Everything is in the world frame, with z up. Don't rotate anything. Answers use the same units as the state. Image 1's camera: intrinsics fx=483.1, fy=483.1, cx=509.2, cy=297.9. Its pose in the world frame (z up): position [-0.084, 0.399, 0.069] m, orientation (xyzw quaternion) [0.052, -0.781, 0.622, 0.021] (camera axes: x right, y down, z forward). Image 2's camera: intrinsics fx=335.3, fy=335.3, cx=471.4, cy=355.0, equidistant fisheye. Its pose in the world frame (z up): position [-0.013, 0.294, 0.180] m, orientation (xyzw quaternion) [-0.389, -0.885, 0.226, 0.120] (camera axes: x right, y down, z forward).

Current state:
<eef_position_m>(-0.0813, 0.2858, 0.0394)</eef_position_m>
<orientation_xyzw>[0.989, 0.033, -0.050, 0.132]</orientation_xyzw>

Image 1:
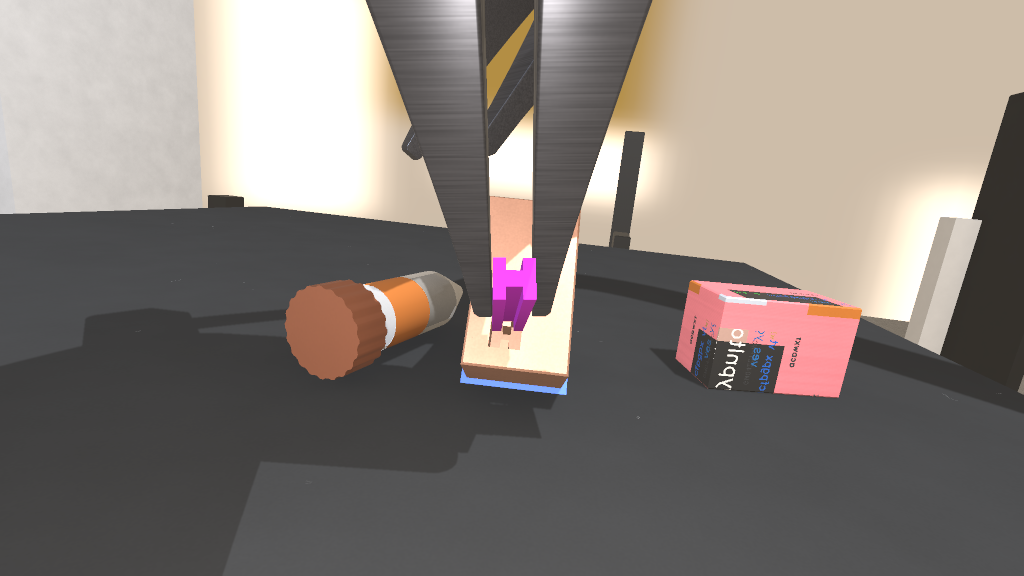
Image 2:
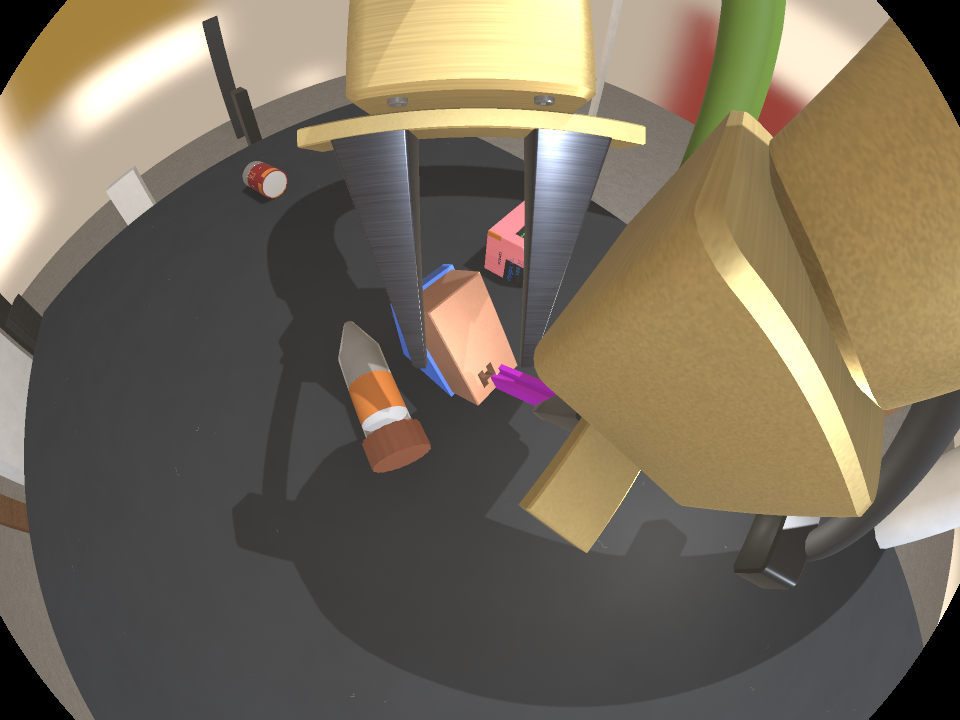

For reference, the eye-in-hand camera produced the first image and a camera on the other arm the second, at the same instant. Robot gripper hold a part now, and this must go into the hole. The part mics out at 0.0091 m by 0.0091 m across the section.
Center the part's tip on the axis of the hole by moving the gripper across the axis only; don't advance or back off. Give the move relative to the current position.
(0.0003, 0.0015, -0.0023)
